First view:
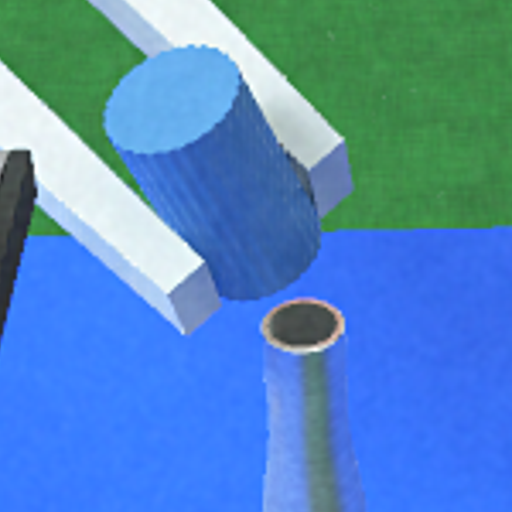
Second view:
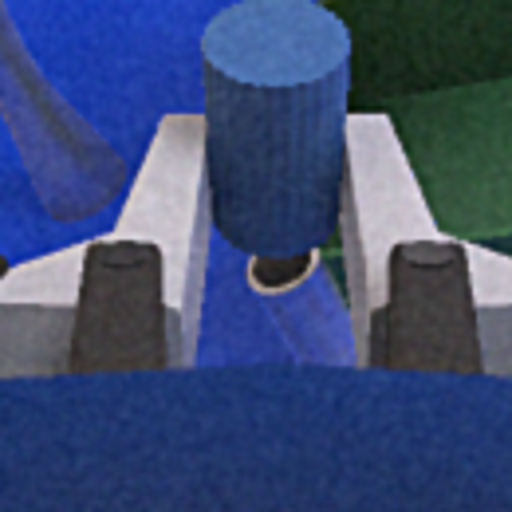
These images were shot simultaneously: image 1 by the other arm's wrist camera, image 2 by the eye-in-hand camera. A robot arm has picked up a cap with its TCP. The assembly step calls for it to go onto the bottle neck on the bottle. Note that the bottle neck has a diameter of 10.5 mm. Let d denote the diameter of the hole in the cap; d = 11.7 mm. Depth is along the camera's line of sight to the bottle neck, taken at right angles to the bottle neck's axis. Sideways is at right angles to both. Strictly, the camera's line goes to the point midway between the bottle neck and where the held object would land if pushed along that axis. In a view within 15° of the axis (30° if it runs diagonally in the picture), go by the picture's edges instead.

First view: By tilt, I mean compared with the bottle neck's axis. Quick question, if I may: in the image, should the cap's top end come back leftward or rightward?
It should come back 18° rightward.
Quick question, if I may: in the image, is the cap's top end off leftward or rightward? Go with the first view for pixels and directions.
It is off 18° leftward.
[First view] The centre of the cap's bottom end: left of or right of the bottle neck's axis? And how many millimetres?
Left, 4.6 mm
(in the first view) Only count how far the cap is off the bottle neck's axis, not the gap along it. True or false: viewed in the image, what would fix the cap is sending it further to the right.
True
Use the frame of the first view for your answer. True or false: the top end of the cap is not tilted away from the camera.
True
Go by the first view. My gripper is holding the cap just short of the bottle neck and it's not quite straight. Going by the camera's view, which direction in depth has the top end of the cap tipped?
Toward the camera
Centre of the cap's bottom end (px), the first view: (259, 248)
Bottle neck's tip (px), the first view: (303, 324)
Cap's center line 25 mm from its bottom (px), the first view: (177, 109)
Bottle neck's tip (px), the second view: (281, 262)
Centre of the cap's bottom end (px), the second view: (275, 210)
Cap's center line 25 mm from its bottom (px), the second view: (275, 52)
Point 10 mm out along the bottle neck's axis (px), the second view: (254, 213)
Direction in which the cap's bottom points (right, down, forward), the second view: [0.00, 0.72, 0.69]
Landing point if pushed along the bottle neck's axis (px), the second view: (308, 270)
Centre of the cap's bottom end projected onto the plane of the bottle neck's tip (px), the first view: (265, 326)
